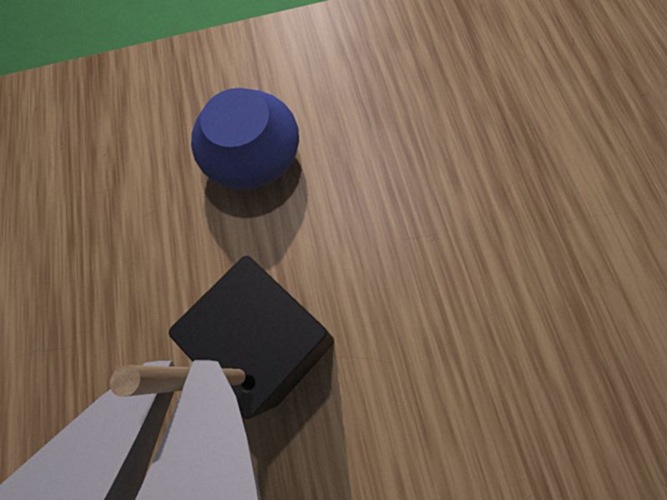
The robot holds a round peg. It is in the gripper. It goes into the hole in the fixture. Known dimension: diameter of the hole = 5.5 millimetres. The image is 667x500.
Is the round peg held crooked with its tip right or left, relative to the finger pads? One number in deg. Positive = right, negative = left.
1.4
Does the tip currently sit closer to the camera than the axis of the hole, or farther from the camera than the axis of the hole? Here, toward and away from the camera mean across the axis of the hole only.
Closer
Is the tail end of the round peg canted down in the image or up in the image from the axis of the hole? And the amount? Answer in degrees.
Up, 0.5°
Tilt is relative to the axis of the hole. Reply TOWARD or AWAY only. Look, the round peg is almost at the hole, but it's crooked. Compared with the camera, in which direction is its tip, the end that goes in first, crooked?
AWAY
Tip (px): (237, 376)
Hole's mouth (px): (247, 383)
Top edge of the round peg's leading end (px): (237, 369)
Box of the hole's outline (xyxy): [240, 376, 254, 390]
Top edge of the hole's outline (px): (247, 376)
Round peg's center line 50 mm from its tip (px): (178, 378)
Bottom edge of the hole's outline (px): (247, 390)
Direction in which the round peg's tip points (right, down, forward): [0.02, 0.31, 0.95]
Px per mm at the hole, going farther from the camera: 2.6
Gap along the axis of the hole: 1.47 cm
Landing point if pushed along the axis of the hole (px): (249, 376)
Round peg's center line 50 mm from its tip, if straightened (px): (171, 381)
